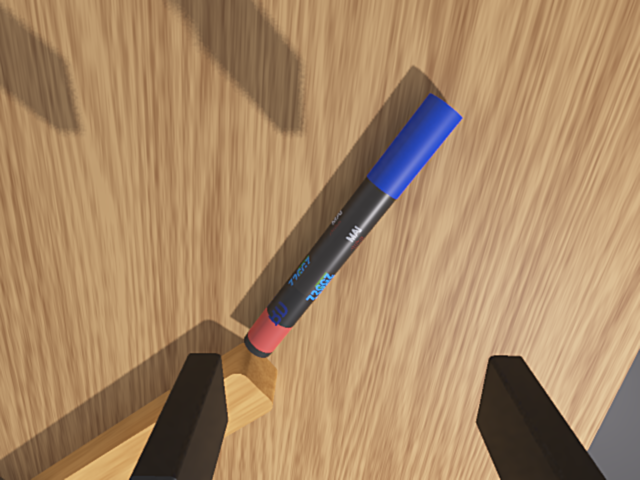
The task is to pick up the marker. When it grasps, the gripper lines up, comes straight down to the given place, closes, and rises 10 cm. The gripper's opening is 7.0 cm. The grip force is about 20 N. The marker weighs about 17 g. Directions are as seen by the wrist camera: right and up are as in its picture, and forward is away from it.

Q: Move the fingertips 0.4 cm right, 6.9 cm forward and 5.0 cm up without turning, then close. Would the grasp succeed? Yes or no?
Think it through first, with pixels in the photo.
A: Open fingertips: (271, 219) and (428, 219)
Their height above the table: 0.5 cm
Way in: clear.
The fingers overlap it by 1.1 cm from their tips.
Width at the pads: 3.3 cm
Once gripped, the pads press on it head-on.
Weight: about 17 g
Center of mass: (340, 239), 1.1 cm horizontally from the middle of where it's gripped
The pads can hold that.
Answer: Yes

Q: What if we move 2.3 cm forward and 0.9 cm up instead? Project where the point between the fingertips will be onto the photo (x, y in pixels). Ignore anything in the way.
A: (347, 336)

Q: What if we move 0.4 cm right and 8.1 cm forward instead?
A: (346, 326)

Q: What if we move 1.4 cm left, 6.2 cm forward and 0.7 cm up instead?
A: (308, 320)

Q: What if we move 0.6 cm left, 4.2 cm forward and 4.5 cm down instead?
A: (329, 468)

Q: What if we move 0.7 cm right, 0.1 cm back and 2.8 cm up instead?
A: (379, 288)

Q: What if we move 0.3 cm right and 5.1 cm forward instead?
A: (351, 342)
